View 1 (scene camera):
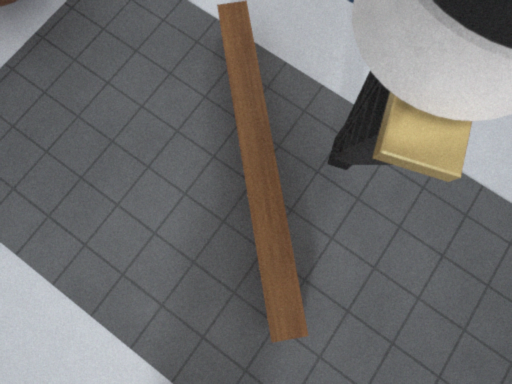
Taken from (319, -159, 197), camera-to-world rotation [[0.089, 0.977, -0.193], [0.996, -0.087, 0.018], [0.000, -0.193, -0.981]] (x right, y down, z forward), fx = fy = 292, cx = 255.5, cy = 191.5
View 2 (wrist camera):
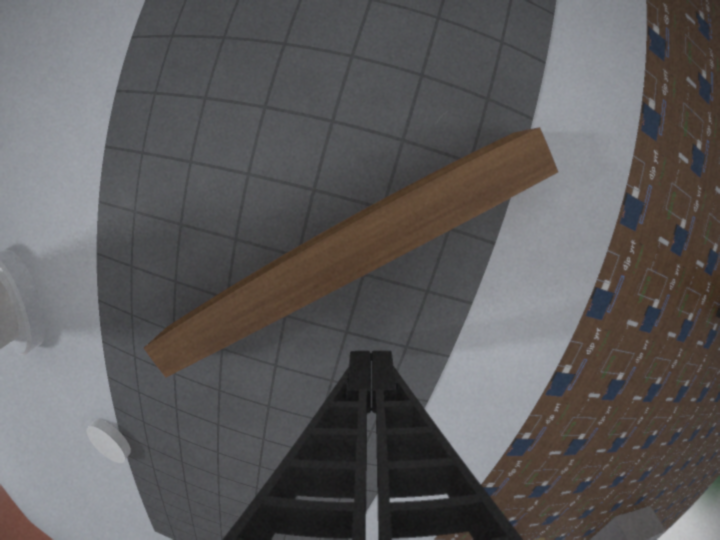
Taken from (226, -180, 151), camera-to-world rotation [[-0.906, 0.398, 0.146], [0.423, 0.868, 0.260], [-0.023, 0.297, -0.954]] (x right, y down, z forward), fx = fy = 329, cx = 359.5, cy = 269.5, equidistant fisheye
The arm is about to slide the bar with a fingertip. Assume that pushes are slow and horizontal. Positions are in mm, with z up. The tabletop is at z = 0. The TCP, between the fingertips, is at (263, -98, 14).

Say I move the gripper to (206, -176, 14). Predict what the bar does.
It slides, and turns counterclockwise by about 20° (seen from above).

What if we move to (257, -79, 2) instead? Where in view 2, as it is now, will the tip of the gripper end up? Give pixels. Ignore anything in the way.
(393, 372)

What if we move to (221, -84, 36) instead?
(470, 377)
